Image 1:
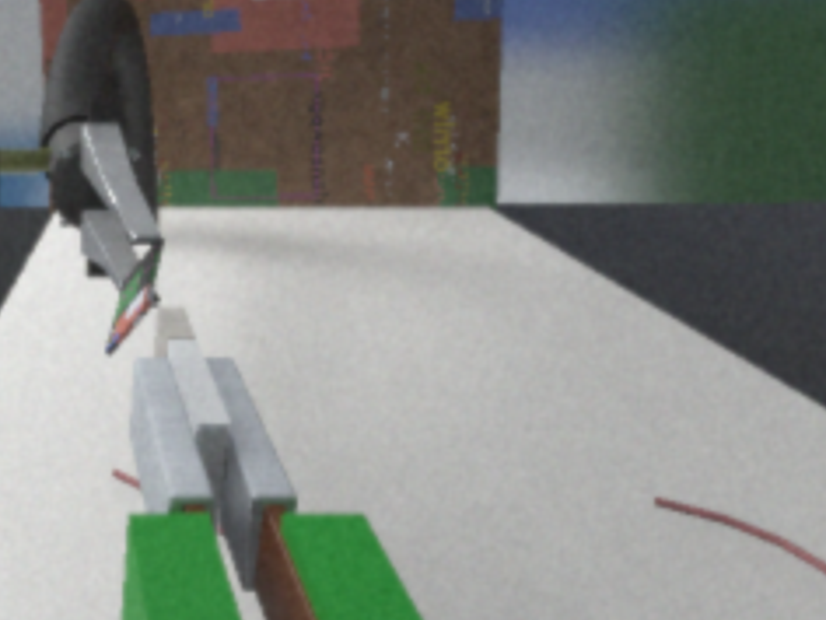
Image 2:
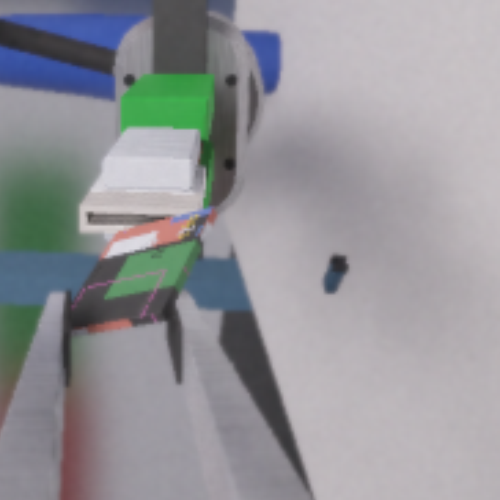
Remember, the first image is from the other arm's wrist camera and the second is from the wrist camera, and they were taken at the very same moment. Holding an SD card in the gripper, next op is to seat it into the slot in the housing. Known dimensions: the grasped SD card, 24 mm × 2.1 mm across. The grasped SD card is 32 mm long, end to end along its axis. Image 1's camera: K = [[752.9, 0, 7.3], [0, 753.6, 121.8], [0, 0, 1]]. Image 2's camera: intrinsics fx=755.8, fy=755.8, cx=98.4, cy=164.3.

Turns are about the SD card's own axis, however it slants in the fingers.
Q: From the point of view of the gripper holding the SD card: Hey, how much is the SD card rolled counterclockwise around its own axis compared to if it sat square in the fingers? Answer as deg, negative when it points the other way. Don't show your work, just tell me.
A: 31
